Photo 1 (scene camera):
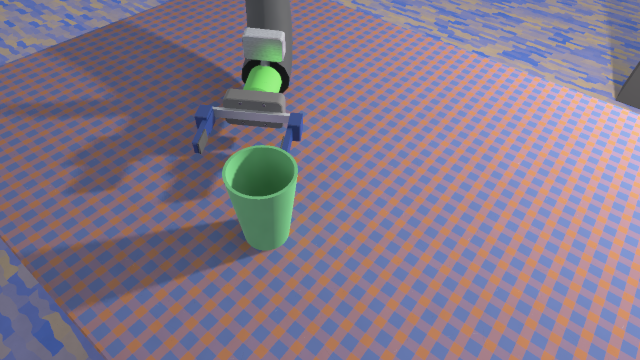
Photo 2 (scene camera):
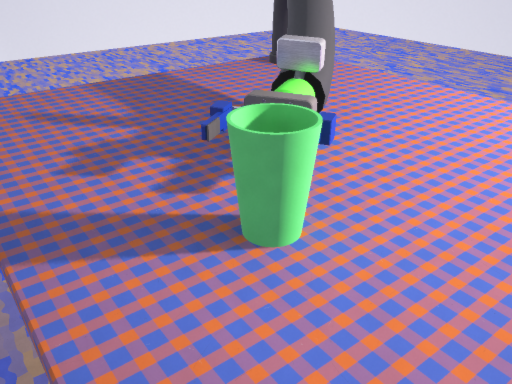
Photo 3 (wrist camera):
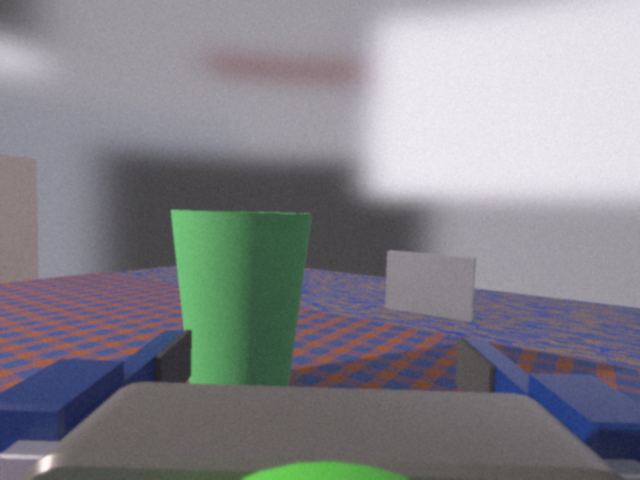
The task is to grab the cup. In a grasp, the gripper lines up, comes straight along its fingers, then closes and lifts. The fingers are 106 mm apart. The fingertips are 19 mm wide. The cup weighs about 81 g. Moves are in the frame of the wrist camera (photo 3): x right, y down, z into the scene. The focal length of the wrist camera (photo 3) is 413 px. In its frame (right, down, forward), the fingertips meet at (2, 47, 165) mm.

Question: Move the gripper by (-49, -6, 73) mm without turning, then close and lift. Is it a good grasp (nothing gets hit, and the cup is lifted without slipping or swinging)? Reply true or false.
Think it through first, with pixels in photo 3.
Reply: Open fingertips: (146, 307) and (330, 313)
Their height above the table: 55 mm
Way in: clear.
The fingers overlap it by 27 mm from their tips.
Width at the pads: 66 mm
Once gripped, the pads press on it about 10° from head-on.
Weight: about 81 g
Center of mass: (242, 309)
The pads can hold that.
Answer: true
